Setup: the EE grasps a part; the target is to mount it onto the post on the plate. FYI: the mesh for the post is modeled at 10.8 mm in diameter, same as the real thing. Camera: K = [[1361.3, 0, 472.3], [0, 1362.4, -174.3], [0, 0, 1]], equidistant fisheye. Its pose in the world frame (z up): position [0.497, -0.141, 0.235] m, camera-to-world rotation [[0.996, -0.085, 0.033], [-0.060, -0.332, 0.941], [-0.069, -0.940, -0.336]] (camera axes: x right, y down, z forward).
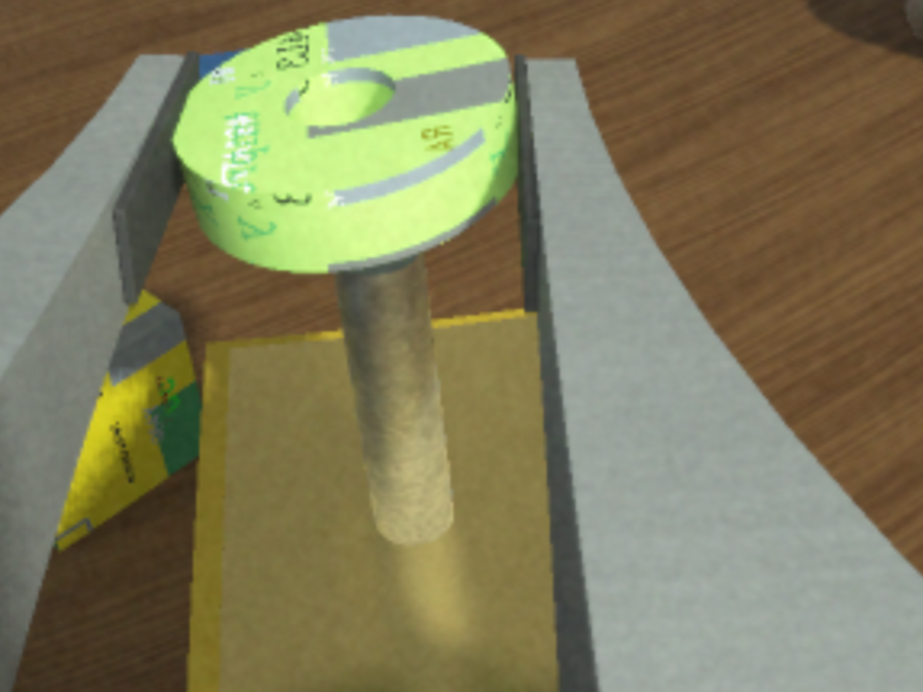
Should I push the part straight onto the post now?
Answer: Not yet. Swing the part's top 5.1° right, pivoting on its leading end. Move the part 1 mm right and 2 mm farther from the camera. Then guide it straight on.

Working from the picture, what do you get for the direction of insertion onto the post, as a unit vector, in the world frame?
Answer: [0.00, 0.00, -1.00]

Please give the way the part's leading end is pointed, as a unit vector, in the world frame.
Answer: [0.09, -0.02, -1.00]

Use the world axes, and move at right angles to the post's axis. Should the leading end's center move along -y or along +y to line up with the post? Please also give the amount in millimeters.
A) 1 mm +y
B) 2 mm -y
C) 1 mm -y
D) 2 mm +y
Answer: D

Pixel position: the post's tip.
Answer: (376, 246)

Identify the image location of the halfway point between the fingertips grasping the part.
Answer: (356, 94)

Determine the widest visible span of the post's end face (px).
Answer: 93 px

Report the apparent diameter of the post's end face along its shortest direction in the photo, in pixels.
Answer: 55 px

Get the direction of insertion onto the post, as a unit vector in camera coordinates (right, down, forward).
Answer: [0.07, 0.94, 0.34]

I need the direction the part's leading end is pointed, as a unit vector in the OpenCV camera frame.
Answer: [0.16, 0.93, 0.32]

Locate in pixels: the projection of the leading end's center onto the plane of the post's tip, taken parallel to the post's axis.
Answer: (369, 259)
